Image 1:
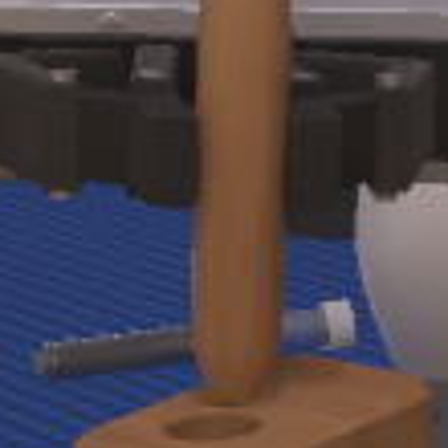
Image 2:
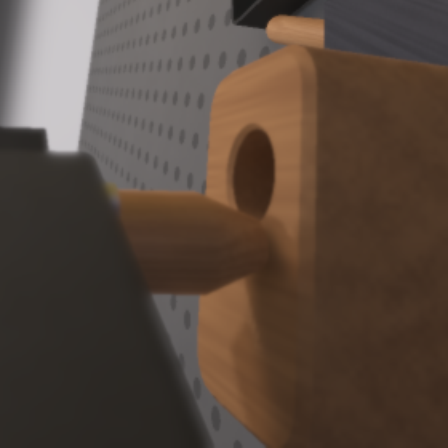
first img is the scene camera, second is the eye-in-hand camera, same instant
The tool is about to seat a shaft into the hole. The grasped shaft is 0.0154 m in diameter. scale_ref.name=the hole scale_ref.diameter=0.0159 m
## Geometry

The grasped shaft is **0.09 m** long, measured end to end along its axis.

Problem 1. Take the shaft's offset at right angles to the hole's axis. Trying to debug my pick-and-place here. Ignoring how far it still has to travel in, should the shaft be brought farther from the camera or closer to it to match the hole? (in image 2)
Farther

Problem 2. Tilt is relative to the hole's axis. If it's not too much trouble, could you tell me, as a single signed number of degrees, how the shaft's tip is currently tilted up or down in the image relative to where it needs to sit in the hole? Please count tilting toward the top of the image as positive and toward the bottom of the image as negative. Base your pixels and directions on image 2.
+7°

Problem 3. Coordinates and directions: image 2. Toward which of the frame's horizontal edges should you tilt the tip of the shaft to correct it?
Toward the bottom edge

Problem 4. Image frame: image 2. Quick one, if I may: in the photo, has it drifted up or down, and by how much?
Down, 10.7 mm

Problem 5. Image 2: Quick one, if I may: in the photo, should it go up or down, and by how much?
Up, 10.7 mm
